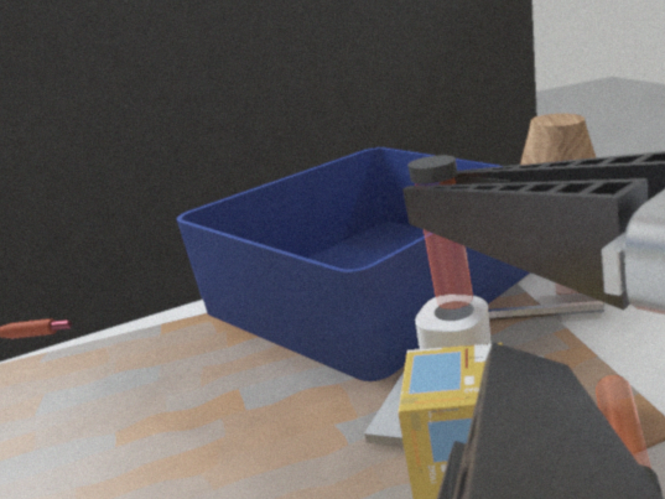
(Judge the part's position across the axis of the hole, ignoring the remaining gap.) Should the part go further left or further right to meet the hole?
left
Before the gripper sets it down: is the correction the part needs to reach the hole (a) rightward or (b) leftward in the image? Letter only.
b
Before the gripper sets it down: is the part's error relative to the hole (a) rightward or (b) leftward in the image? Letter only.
a
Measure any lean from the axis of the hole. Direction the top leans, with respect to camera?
Away from the camera.
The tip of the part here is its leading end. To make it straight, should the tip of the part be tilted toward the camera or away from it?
The tip should be tilted 3° away from the camera.
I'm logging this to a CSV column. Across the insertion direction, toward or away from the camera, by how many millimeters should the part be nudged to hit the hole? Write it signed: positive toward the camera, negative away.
4.1
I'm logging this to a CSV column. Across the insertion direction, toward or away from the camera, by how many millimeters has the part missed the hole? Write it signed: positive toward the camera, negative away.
-4.1
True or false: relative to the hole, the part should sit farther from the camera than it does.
False
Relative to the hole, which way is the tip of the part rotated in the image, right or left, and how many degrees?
Right, 3 degrees
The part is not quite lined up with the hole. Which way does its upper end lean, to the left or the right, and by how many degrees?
To the left, 3°
